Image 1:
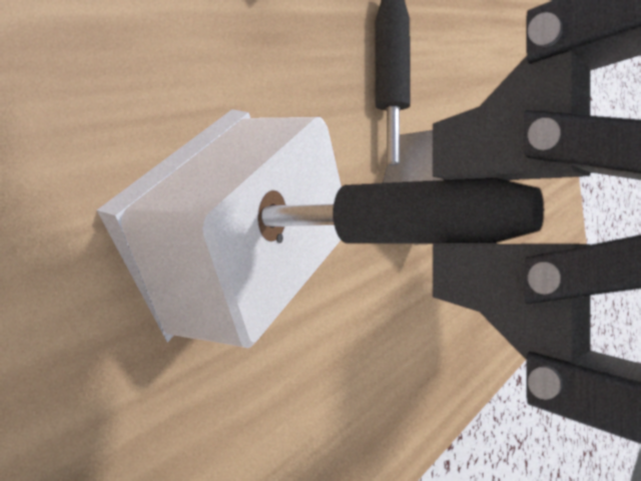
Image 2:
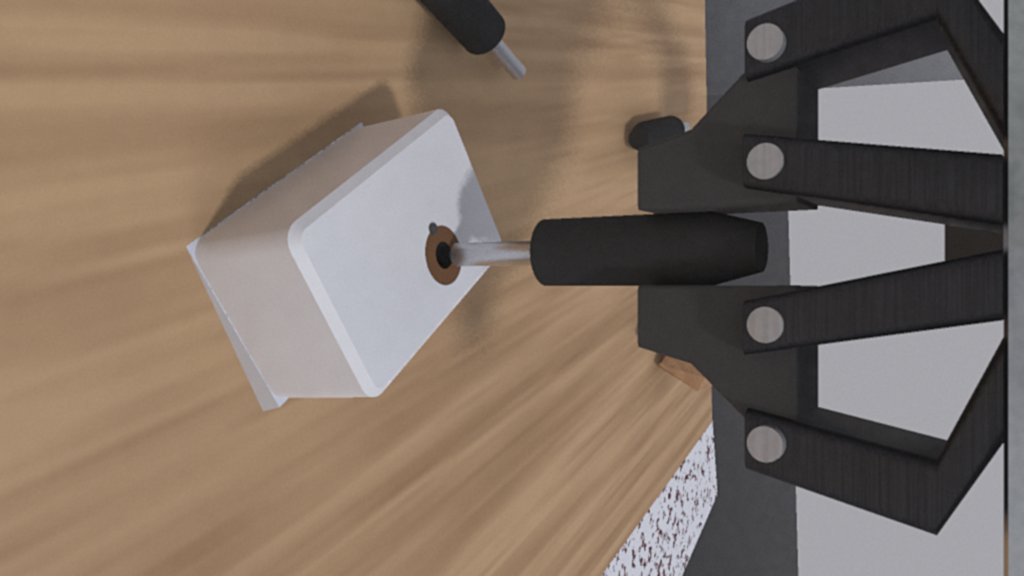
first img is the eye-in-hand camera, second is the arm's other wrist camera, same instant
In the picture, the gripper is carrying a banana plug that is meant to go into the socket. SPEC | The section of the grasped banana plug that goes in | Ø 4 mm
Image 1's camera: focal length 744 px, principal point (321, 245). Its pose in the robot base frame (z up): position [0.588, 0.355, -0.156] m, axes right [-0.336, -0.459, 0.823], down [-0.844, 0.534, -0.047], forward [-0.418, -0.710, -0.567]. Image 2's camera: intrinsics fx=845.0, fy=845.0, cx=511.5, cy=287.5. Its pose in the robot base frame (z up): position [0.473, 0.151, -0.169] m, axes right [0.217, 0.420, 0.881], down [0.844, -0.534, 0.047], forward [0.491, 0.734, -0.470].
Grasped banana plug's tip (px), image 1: (265, 216)
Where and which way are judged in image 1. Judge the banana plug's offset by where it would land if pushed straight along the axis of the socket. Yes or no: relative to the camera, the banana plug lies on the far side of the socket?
No
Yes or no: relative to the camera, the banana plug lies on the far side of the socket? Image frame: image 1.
No
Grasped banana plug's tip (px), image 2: (454, 254)
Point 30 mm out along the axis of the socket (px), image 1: (414, 224)
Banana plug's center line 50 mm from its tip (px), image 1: (524, 209)
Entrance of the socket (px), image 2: (443, 255)
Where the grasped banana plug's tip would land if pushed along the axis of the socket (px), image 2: (453, 255)
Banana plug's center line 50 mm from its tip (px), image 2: (746, 247)
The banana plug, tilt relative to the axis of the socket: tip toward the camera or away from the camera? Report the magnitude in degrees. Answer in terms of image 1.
Away, 1°
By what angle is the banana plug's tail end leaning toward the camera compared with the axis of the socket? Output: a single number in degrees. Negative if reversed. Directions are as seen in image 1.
1
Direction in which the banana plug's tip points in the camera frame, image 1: [-0.85, 0.00, 0.52]
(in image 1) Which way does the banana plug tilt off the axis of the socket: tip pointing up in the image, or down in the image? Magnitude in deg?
Down, 4°
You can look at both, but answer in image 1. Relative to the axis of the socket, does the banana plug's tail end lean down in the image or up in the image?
Up
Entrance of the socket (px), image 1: (272, 215)
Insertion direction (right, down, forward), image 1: [-0.86, -0.07, 0.50]
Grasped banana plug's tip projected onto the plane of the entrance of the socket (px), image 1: (264, 216)
